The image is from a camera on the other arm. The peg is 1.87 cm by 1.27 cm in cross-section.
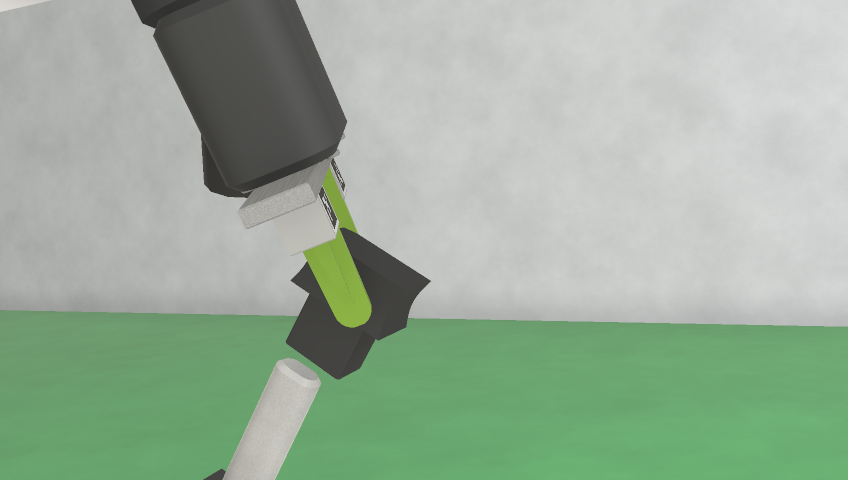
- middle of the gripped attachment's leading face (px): (323, 355)
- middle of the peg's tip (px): (300, 369)
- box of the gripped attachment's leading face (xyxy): [283, 332, 361, 380]
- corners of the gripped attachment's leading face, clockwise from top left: (283, 342), (310, 332), (361, 368), (337, 380)
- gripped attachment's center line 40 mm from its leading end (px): (370, 264)
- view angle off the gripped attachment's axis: 65°
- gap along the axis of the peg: 7.3 mm
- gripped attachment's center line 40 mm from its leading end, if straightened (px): (367, 262)
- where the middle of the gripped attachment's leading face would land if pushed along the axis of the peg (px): (315, 371)
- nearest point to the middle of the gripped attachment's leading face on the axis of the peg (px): (308, 352)
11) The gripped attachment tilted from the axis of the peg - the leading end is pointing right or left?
left
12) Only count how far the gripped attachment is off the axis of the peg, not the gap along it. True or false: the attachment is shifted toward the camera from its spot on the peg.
False
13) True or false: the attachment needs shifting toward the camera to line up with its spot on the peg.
True
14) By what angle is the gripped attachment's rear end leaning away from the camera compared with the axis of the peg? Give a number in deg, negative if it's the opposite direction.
-1
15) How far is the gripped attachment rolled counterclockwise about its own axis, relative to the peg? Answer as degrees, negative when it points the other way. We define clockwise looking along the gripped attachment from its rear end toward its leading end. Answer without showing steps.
0
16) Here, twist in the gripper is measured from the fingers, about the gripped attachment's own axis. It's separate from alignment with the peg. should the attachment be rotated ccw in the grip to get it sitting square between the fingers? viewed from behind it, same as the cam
yes
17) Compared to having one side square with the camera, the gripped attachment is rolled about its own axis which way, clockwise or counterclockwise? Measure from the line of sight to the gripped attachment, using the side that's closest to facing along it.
clockwise
